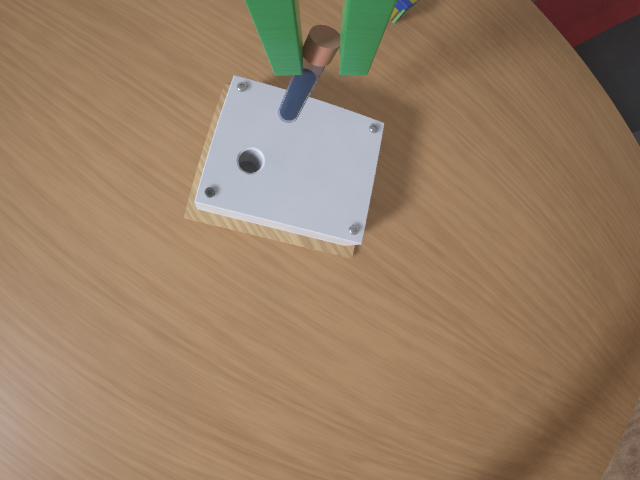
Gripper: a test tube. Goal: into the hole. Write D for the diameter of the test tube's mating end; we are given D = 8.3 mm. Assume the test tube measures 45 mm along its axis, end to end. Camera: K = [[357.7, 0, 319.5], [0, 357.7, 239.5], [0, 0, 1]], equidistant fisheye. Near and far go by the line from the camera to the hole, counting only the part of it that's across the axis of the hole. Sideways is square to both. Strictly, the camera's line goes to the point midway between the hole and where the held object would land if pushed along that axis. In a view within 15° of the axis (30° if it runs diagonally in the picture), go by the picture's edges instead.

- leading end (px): (287, 114)
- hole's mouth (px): (250, 160)
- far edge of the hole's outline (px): (255, 150)
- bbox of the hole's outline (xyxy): [238, 149, 262, 172]
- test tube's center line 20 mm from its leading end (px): (301, 85)
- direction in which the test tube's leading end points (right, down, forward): [-0.32, 0.21, 0.92]
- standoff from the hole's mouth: 20.7 mm
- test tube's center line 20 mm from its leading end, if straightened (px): (299, 93)
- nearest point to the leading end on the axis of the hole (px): (256, 146)
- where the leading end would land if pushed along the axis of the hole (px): (278, 132)
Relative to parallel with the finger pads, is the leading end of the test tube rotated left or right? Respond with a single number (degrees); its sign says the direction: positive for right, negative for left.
-19
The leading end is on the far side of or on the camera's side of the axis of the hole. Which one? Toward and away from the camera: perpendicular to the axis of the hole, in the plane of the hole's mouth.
far side
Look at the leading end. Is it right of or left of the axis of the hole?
right
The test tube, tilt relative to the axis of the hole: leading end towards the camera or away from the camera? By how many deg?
10° towards
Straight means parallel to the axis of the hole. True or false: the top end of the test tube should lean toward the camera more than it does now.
True
